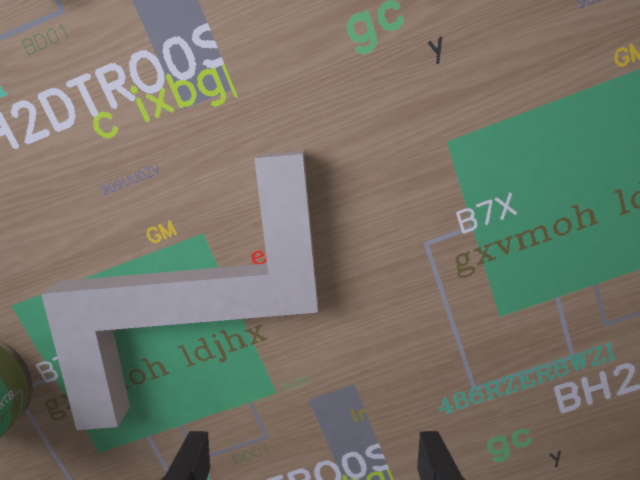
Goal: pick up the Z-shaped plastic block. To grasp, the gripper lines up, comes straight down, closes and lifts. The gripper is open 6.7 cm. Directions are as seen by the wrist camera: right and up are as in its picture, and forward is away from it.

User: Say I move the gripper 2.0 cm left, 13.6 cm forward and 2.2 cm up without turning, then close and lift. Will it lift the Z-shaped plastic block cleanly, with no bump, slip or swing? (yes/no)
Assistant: no
